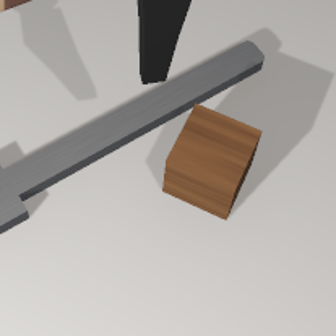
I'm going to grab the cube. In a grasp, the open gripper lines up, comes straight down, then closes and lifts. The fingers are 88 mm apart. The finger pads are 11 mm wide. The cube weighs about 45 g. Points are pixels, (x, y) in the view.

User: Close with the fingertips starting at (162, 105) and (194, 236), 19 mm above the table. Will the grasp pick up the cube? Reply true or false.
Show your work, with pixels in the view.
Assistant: Way in: clear.
The fingers overlap it by 23 mm from their tips.
They meet a corner or a slope.
That's too steep for friction to hold.
Answer: false
